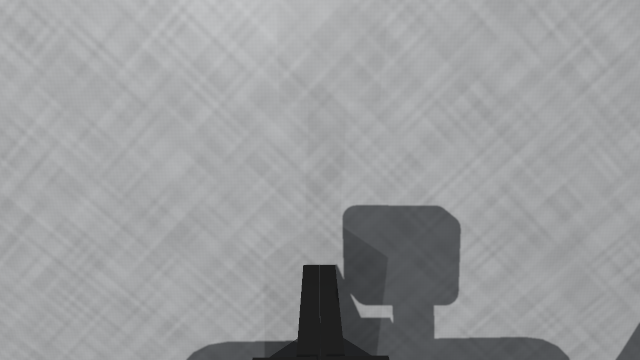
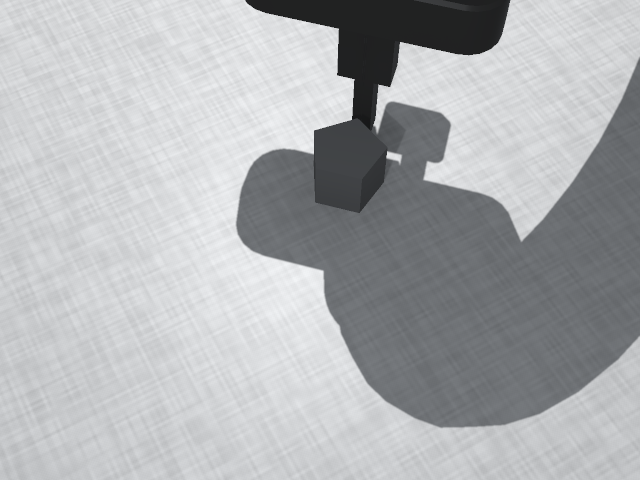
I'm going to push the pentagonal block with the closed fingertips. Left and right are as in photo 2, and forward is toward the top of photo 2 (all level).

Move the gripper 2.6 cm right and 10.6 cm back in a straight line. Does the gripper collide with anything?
Yes.
